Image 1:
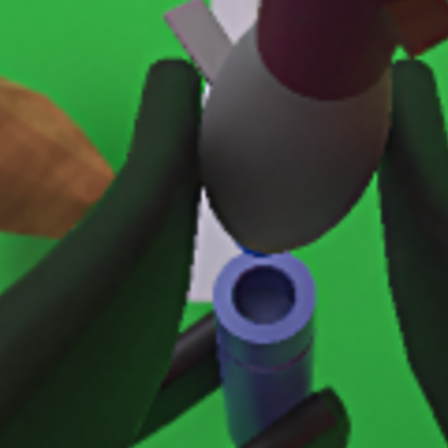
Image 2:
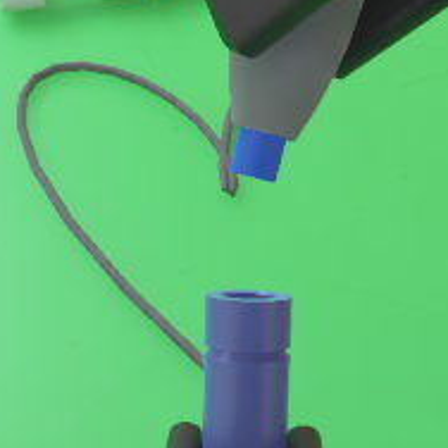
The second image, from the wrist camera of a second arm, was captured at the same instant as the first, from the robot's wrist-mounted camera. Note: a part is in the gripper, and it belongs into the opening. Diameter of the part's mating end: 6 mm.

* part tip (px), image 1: (259, 229)
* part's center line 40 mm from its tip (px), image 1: (315, 62)
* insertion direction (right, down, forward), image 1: [0.00, 0.62, 0.79]
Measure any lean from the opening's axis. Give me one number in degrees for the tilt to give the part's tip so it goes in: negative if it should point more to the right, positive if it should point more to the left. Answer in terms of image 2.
-13°
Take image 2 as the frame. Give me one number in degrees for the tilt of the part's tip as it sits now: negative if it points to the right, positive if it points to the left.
+13°
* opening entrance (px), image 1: (264, 294)
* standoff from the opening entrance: 15 mm
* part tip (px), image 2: (252, 177)
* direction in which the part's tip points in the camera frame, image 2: [-0.25, 0.94, 0.21]
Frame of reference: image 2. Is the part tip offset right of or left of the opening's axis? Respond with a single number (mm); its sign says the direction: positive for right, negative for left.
0
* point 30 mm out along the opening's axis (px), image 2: (255, 50)
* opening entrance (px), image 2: (248, 295)
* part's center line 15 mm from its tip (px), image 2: (283, 55)
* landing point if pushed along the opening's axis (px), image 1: (262, 295)
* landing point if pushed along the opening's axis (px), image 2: (249, 295)
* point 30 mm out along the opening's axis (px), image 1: (258, 148)
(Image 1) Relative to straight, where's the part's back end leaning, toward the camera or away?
It's leaning toward the camera.
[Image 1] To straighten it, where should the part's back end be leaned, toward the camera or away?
It should be leaned away from the camera.
